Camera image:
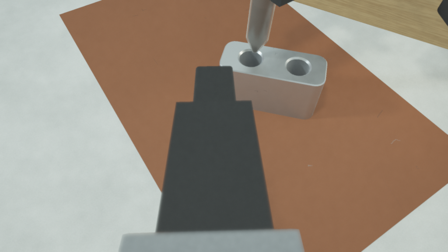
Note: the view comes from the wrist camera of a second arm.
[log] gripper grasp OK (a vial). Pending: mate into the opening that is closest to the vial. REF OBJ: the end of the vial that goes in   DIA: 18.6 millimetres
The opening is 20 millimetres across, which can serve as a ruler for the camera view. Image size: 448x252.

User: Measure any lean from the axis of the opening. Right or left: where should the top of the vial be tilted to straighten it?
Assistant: left

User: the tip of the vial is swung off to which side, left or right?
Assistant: left

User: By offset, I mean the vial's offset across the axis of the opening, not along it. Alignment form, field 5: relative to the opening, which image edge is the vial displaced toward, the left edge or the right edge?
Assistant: Right edge

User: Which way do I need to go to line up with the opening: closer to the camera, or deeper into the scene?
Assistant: Closer to the camera.

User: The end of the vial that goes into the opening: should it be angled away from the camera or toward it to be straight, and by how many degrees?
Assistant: Toward the camera, 5°

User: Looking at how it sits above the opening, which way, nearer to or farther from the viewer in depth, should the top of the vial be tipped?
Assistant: Away from the viewer

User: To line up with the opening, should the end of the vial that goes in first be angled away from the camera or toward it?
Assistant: toward
